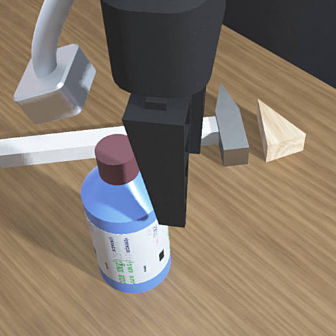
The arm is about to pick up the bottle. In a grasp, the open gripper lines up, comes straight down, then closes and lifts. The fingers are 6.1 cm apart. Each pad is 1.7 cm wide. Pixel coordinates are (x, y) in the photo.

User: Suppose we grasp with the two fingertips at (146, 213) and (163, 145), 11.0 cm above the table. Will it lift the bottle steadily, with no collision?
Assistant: No.
